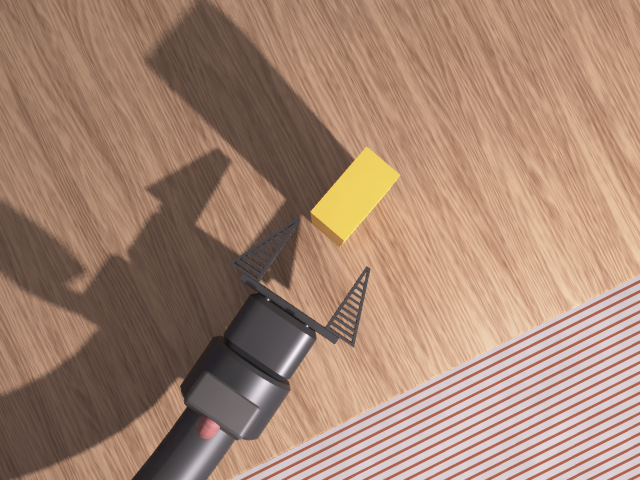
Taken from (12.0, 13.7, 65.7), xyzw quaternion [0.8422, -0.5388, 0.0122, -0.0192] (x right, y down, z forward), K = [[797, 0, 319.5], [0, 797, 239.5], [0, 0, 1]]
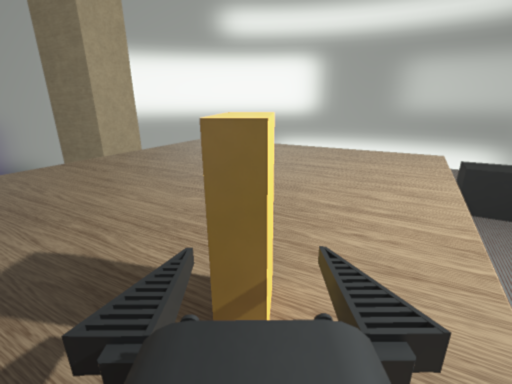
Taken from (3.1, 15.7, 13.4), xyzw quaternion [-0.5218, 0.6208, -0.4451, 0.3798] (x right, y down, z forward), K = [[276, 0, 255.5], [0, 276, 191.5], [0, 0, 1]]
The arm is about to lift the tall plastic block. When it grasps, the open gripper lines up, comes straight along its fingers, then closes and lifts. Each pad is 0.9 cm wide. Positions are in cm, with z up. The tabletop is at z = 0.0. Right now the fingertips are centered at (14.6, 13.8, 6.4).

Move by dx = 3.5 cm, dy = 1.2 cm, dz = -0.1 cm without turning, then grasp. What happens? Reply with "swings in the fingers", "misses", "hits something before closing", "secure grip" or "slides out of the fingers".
secure grip

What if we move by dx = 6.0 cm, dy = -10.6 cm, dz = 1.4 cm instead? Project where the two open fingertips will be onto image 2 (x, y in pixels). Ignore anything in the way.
(344, 181) and (426, 180)

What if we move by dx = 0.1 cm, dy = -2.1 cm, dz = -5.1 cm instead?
(239, 331) and (347, 330)
